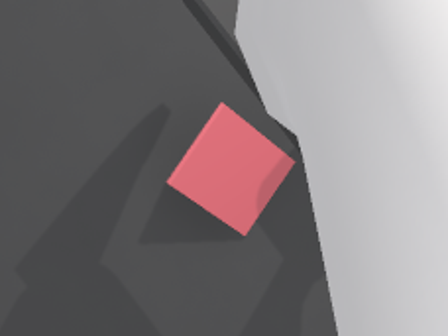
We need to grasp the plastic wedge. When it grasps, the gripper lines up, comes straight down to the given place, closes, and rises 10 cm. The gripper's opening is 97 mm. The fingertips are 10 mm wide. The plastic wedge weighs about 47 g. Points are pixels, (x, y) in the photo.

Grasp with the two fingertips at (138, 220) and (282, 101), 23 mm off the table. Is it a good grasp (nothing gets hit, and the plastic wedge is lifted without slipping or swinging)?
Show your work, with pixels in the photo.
Way in: clear.
The fingers overlap it by 15 mm from their tips.
Width at the pads: 52 mm
Once gripped, the pads press on it about 20° from head-on.
Weight: about 47 g
Center of mass: (220, 163), 8 mm horizontally from the middle of where it's gripped
The pads can hold that.
Answer: Yes.
